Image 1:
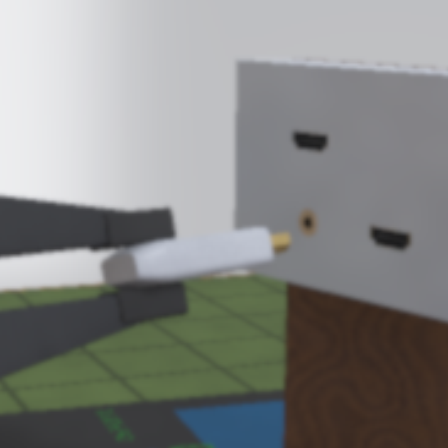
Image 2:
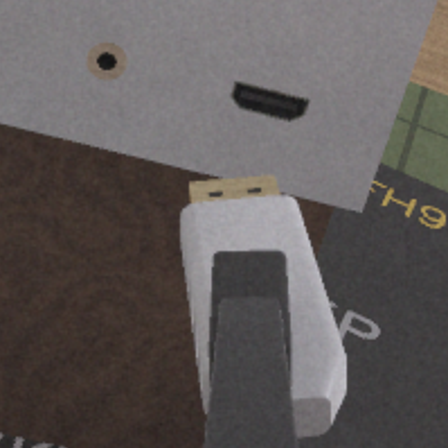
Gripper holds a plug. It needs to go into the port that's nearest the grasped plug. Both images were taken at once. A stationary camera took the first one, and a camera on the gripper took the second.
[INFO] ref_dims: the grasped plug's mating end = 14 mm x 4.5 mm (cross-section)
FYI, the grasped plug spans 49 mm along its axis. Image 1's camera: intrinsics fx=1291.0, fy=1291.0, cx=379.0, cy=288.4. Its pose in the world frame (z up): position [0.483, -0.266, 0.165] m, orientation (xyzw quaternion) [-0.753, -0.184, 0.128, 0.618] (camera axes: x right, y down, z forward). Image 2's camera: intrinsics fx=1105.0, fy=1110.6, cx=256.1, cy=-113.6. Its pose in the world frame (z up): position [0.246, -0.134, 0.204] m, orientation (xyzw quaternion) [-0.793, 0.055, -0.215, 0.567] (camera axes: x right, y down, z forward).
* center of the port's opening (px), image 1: (390, 238)
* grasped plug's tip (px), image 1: (270, 245)
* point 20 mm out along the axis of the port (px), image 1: (334, 246)
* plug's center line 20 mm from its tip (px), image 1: (213, 254)
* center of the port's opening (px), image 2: (268, 102)
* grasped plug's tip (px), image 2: (231, 189)
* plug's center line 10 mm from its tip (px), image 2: (239, 226)
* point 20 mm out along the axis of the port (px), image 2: (272, 156)
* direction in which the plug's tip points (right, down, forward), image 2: [-0.15, -0.30, 0.94]
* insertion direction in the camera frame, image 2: [-0.02, -0.28, 0.96]
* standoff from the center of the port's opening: 35 mm
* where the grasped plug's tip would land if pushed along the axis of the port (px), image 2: (232, 91)
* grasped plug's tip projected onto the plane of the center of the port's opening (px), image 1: (370, 233)

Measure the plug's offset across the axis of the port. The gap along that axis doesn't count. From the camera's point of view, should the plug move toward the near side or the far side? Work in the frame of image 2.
Toward the far side.

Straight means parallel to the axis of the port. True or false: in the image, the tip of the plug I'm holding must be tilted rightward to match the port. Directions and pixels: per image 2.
True

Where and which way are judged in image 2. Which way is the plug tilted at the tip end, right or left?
Left

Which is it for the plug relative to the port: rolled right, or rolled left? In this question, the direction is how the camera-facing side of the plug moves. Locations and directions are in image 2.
left

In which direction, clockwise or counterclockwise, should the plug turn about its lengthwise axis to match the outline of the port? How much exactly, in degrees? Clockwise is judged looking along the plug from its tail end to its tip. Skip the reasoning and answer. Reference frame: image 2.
16° clockwise
